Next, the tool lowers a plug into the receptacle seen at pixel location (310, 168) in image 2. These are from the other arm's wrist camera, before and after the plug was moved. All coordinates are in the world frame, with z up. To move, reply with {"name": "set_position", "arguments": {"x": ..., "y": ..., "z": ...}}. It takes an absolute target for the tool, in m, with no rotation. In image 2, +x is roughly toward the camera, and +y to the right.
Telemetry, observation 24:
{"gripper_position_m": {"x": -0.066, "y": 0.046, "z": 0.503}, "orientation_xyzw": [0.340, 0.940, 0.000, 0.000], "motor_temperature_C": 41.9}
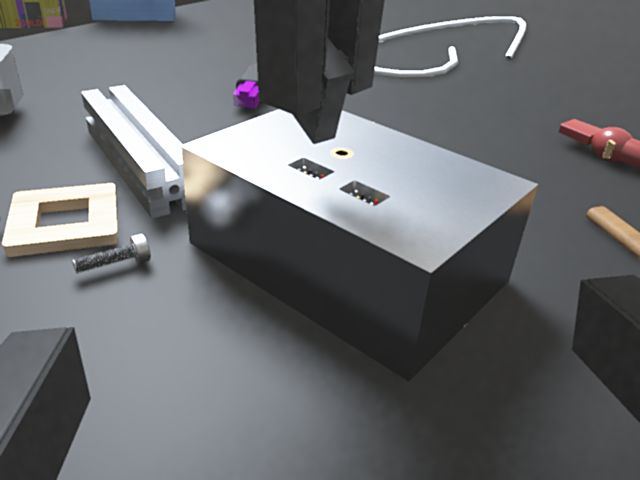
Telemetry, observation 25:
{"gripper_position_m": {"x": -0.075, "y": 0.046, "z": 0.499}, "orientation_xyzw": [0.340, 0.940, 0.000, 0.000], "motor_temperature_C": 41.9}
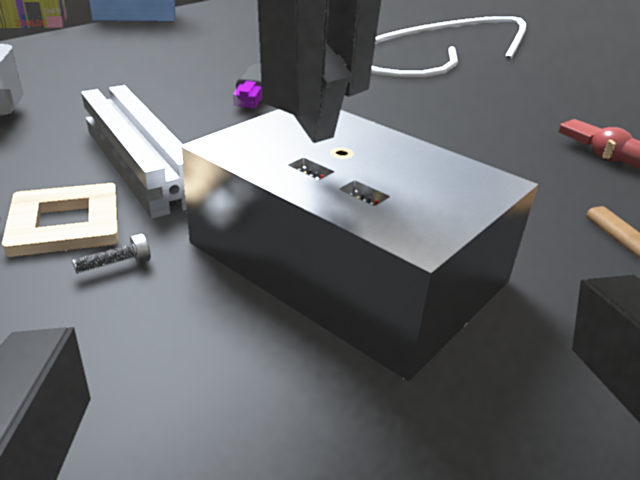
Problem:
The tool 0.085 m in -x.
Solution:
{"name": "set_position", "arguments": {"x": -0.160, "y": 0.046, "z": 0.499}}
